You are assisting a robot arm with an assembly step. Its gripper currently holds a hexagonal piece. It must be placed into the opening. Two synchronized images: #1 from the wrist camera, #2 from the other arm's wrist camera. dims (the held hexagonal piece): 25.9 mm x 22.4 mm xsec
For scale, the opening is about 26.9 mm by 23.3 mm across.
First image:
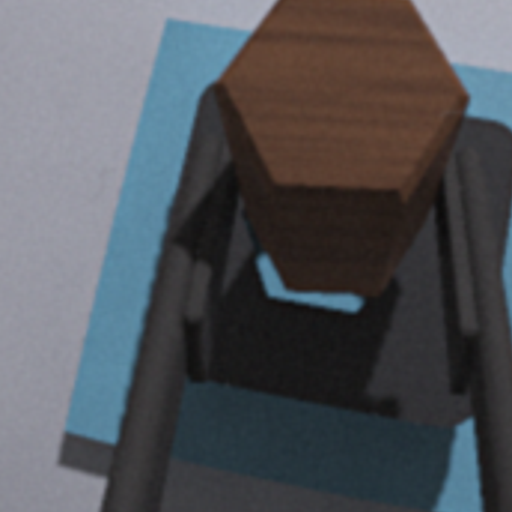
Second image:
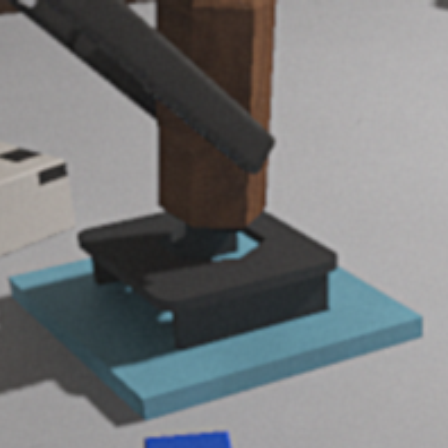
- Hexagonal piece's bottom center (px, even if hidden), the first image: x=335, y=219
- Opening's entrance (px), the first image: x=326, y=227
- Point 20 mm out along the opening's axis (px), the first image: x=313, y=196
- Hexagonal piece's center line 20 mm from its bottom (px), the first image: x=337, y=175
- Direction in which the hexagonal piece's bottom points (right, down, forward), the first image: [-0.02, 0.38, 0.92]
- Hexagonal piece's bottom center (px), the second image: x=212, y=210
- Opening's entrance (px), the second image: x=211, y=240
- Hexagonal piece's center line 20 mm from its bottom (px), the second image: x=214, y=123
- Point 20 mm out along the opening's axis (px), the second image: x=204, y=155
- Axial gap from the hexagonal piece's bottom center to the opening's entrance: 7.7 mm
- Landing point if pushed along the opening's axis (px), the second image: x=215, y=242
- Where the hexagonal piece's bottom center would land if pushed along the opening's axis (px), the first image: x=339, y=230
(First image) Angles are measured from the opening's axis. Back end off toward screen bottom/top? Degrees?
Toward screen top, 3°
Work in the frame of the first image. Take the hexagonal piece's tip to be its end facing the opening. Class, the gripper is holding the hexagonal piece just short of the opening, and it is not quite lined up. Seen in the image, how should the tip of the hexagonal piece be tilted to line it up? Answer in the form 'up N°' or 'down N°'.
up 3°
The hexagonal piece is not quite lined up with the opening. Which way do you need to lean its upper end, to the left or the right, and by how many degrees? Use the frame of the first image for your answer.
To the left, 5°
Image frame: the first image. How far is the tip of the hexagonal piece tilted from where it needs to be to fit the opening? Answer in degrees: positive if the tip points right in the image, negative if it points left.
-5°
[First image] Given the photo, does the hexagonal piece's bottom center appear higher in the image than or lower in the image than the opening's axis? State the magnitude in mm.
Lower, 0.4 mm
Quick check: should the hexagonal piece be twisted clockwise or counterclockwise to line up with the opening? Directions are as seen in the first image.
clockwise
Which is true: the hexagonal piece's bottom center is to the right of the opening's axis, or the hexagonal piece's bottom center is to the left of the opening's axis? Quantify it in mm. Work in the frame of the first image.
Right, 2.0 mm
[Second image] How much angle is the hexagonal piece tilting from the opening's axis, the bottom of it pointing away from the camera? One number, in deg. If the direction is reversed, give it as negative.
2
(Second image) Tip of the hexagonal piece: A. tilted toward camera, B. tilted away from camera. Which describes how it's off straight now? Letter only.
B
